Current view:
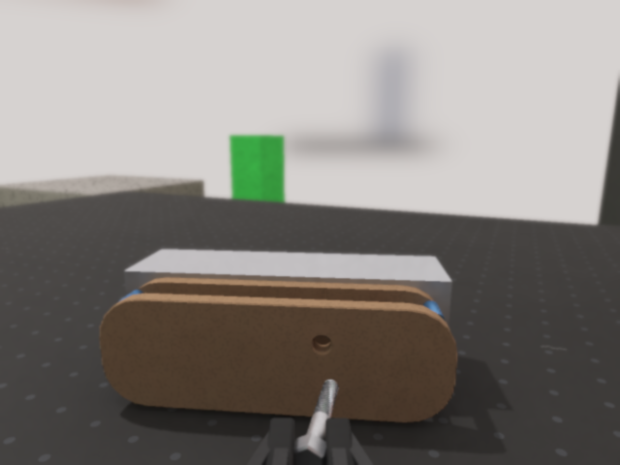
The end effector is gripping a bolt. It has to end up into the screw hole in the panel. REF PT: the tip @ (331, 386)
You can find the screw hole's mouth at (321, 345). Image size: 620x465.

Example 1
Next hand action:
Tilt the bolt's back end 7° to the right, pivoting on its tip. Shift the bolt 3.9 mm to the left and 1.1 mm toward the viewer. Then guide it straight in.
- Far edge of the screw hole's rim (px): (320, 353)
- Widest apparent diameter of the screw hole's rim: 18 px
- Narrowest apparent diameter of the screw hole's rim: 16 px
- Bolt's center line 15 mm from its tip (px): (319, 424)
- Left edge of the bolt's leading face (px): (323, 384)
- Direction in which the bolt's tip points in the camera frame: [0.22, -0.21, 0.95]
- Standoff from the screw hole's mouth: 18.8 mm
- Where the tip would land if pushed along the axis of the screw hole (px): (334, 350)
